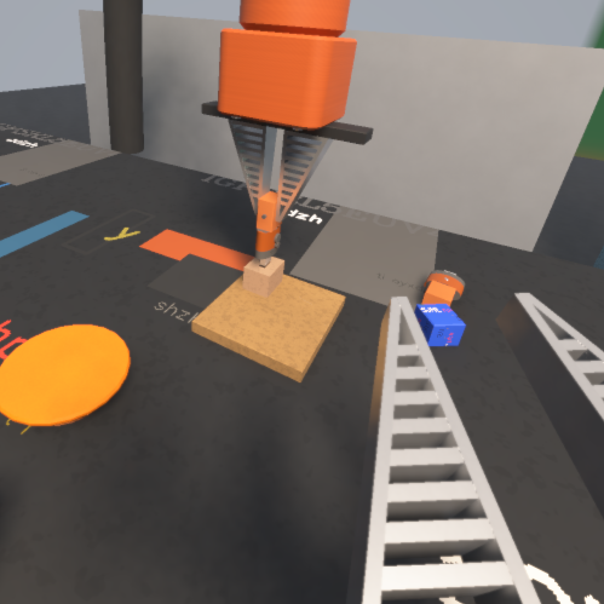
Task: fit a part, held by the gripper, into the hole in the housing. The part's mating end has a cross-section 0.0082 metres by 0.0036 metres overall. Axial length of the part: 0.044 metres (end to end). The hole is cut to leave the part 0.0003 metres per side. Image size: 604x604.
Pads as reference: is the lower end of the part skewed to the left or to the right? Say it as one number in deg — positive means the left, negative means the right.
0

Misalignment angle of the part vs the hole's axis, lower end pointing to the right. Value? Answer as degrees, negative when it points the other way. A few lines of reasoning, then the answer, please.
Lower end at (265, 262)
30 mm back along its center line: (269, 219)
If it were straight, that would be at (270, 219)
The difference has a component of 0.2 px to the left
At about 1.69 px/mm, that's 0.2 / 1.69 = 0.1 mm
Its rear end leans asin(0.1 / 30) = 0° that way
So: 0

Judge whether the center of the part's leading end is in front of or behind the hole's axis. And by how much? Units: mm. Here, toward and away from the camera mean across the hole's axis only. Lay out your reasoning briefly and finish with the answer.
Lower end at (265, 262), hole at (264, 263)
Gap along the axis ≈ 0.9 mm
Pushed straight in, it lands at (265, 263)
Its miss has a component of 0.0 px toward the viewer
Scale that way ≈ 0.84 px/mm
Offset = 0.0 / 0.84 = 0.0 mm
So: 0.0 mm

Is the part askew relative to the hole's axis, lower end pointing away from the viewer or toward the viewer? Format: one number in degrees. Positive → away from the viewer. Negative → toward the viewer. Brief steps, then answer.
If it were straight, the part would be seen about 59° from end-on
It's seen about 59° from end-on
Its rear end leans 59 - 59 = 0°
So: 0
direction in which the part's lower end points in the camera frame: [-0.07, 0.90, 0.42]
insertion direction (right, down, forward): [-0.07, 0.90, 0.42]
